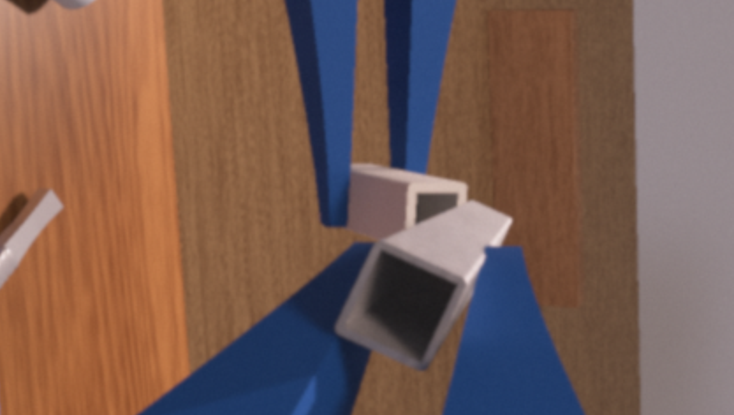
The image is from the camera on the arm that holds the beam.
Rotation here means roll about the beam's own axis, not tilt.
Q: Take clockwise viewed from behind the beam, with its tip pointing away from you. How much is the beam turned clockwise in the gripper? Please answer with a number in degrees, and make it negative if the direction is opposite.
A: 23
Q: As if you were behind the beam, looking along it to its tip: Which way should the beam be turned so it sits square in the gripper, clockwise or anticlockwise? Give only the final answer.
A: Anticlockwise
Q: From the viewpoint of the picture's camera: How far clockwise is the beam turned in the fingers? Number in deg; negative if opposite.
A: 23
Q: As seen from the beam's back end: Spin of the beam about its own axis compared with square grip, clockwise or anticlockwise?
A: Clockwise
